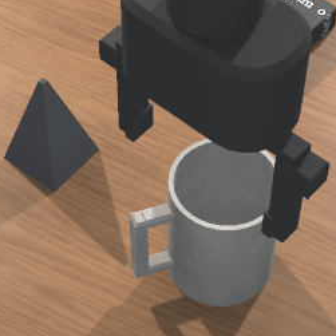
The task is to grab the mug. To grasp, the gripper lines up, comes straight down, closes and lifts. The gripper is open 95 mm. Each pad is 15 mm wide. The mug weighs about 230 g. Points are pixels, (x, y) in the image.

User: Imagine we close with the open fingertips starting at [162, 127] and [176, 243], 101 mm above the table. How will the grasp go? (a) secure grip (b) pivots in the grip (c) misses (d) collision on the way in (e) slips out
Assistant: c
